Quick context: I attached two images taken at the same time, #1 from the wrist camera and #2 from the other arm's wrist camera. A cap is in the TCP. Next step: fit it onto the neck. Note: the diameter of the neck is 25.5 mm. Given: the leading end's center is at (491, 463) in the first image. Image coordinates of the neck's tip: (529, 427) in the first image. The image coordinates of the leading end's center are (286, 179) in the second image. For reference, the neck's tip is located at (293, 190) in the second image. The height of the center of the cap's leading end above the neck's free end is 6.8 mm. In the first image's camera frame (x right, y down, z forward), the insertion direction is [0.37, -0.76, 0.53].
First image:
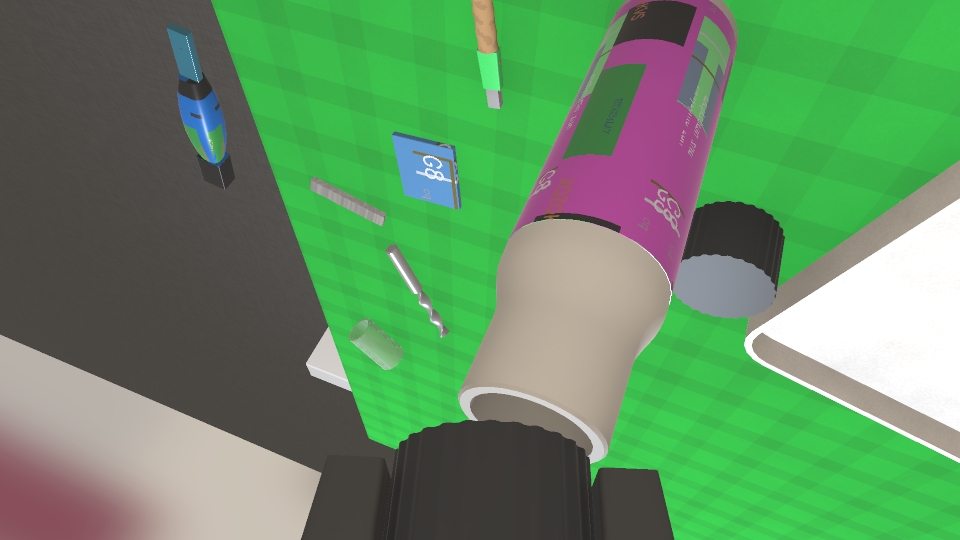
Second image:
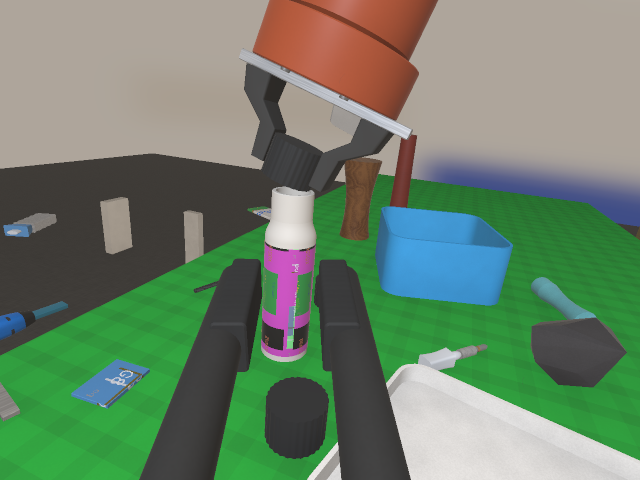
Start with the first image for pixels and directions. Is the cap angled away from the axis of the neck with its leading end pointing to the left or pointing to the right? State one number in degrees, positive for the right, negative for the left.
-19
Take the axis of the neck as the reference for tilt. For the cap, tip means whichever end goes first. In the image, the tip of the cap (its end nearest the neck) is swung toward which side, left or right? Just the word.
left
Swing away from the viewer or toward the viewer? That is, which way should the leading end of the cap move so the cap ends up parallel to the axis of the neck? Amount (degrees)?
6 deg toward
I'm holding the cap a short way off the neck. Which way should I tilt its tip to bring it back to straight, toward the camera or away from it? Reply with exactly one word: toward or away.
toward
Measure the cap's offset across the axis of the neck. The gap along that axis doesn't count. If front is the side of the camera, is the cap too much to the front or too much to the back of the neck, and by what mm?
Too much to the back, 3.0 mm.
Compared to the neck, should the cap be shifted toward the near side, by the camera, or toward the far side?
Toward the near side, 3.0 mm.
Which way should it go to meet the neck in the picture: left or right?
Right
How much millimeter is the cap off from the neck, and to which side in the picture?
3.6 mm to the left
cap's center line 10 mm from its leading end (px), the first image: (489, 527)
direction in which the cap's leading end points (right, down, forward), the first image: [0.05, -0.77, 0.63]
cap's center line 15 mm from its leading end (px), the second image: (296, 155)
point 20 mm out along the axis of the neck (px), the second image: (295, 156)
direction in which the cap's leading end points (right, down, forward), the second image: [-0.41, 0.85, 0.34]
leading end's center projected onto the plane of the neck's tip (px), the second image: (285, 190)
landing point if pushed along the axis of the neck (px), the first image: (506, 425)
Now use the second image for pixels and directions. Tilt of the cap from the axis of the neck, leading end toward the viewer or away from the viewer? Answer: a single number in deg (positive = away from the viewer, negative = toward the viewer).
4
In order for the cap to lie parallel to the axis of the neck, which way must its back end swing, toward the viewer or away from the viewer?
away
